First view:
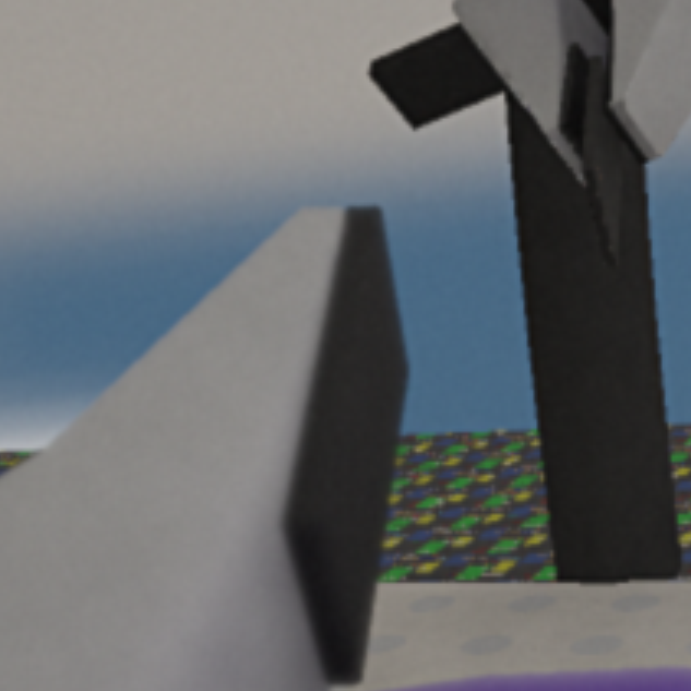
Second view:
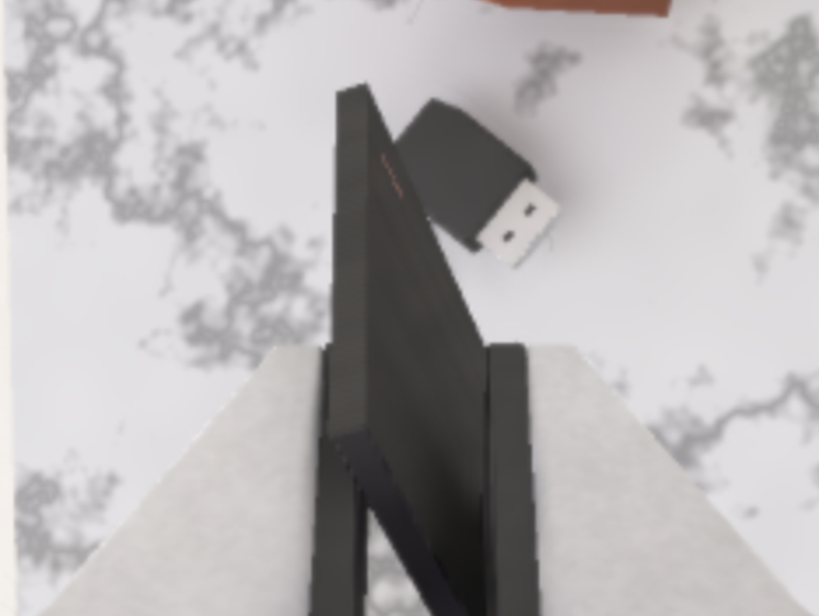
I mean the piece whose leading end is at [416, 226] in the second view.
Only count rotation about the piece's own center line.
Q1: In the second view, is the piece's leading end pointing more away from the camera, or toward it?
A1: Away

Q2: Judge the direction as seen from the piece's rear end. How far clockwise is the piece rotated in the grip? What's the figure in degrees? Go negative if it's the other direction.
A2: -20

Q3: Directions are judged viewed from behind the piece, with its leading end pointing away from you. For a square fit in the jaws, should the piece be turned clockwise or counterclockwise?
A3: Clockwise

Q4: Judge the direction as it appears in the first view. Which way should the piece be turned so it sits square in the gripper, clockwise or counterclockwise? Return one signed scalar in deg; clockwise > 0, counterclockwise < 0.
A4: -20

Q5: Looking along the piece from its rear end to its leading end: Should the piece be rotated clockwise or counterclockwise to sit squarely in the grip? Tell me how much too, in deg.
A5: Clockwise, 20°
